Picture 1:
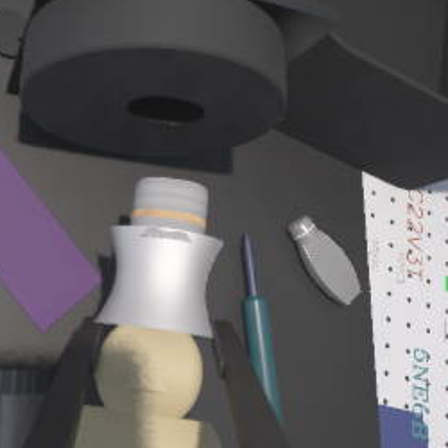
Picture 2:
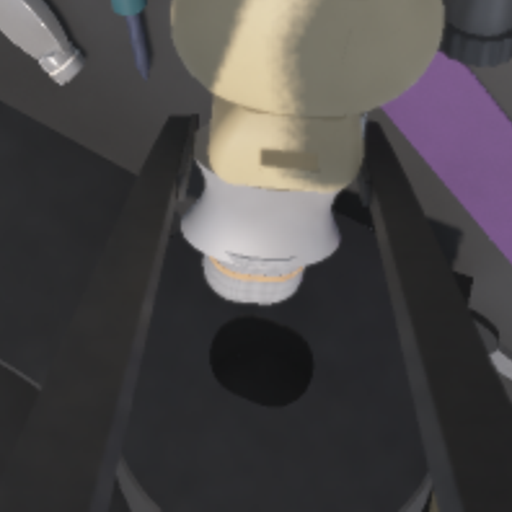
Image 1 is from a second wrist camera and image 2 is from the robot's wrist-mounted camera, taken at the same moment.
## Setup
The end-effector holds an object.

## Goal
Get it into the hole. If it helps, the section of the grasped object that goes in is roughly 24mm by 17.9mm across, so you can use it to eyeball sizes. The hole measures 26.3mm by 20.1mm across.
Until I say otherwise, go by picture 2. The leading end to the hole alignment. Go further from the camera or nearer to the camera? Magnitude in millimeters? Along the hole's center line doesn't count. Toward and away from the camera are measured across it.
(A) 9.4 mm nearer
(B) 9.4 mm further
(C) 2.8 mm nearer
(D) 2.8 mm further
A

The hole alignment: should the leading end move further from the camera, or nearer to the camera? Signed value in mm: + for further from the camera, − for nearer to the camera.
-9.4

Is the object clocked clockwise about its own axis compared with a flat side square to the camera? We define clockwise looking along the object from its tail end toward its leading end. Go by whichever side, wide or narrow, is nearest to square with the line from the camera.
no

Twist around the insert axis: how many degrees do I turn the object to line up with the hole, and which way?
20°, clockwise

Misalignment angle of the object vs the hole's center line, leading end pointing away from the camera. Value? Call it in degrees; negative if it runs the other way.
3

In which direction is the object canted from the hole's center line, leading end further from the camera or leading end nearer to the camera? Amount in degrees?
further, 3 degrees
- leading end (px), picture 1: [172, 187]
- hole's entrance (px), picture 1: [166, 110]
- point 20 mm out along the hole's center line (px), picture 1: [164, 169]
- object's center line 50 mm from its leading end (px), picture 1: [152, 345]
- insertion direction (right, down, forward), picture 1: [0.03, -0.95, 0.32]
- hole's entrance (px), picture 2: [261, 358]
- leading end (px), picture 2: [252, 267]
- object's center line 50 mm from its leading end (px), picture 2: [281, 139]
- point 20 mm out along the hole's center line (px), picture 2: [263, 313]
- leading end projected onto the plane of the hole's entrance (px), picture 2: [250, 320]
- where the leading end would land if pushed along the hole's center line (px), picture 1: [173, 122]
